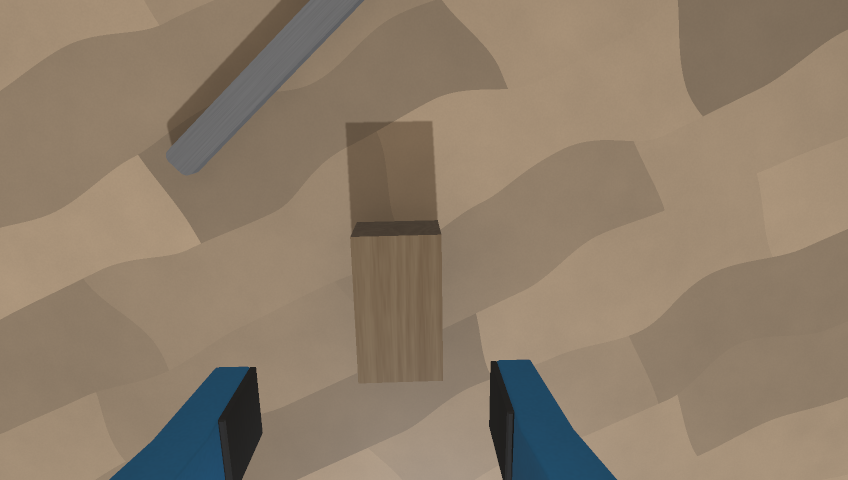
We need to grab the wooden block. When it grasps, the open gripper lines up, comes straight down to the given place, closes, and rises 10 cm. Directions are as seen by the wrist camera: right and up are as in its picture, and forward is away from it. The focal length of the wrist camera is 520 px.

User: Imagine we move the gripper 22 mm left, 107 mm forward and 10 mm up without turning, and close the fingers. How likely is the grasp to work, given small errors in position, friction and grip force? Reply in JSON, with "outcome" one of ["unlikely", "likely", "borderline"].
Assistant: {"outcome": "unlikely"}
